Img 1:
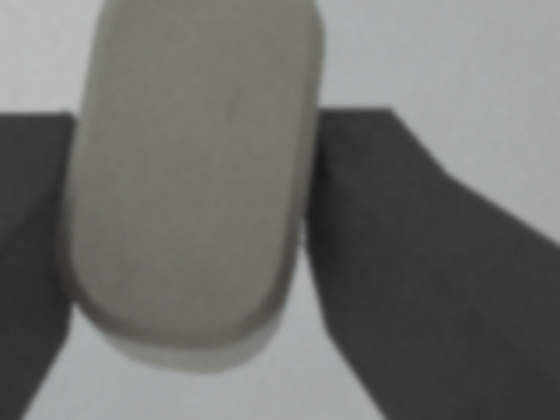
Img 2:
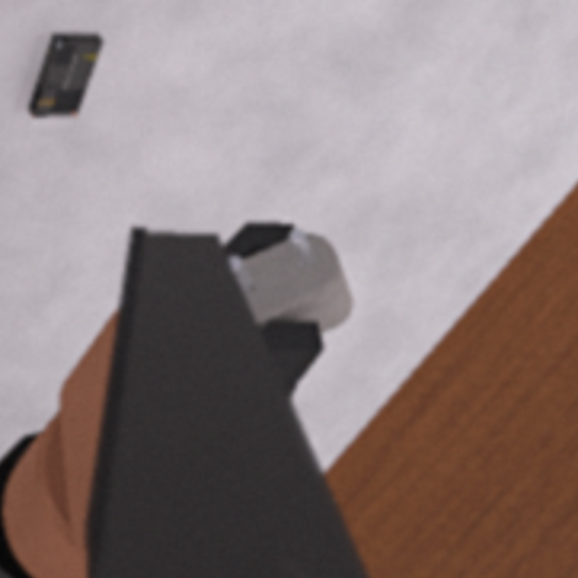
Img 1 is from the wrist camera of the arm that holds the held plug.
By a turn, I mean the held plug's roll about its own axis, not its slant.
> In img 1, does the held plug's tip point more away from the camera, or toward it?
away
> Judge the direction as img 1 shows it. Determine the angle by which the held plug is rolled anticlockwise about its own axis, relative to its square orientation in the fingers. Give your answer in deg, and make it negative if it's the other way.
-10
